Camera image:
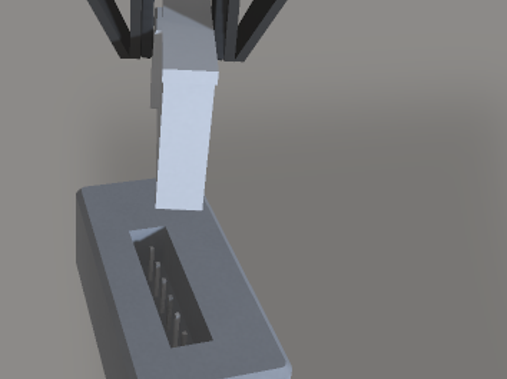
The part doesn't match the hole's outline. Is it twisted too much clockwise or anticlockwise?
clockwise

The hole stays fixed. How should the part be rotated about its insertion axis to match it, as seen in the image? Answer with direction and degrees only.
counterclockwise 16 degrees
